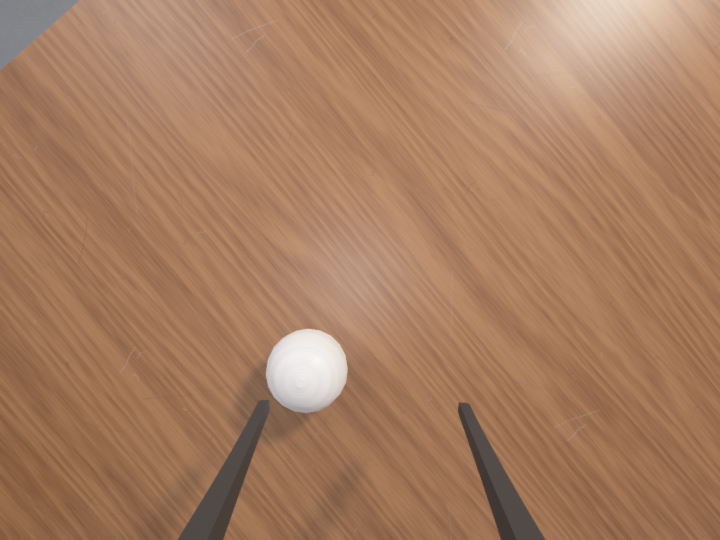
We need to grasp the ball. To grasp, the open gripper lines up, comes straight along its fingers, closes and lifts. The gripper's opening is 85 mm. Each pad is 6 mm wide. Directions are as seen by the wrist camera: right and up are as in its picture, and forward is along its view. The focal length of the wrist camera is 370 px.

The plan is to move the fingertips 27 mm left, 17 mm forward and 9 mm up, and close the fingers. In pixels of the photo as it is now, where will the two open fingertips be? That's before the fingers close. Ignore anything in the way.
(222, 374) and (393, 376)

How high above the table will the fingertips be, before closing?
43 mm

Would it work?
No.
